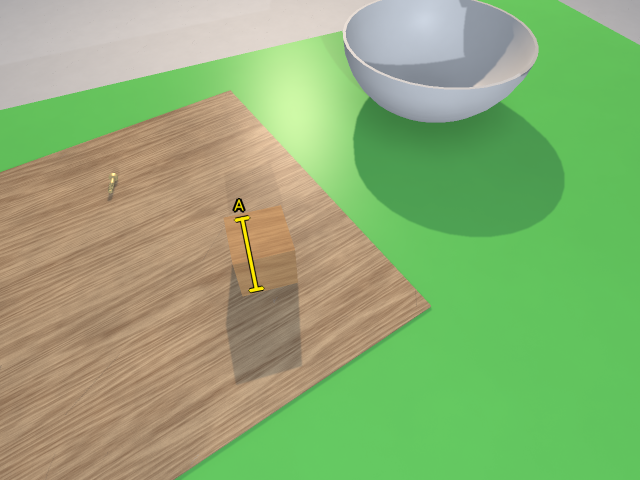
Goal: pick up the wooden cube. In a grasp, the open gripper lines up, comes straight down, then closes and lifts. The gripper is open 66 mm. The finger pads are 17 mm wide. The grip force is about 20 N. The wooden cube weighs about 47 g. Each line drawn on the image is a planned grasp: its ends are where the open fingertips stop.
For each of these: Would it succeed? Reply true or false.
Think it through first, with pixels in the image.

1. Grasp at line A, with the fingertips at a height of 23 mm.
Open fingertips: (242, 218) and (256, 289)
Way in: clear.
The fingers overlap it by 20 mm from their tips.
Width at the pads: 42 mm
Once gripped, the pads press on it head-on.
Weight: about 47 g
Center of mass: (261, 251), 9 mm horizontally from the middle of where it's gripped
The pads can hold that.
Answer: true
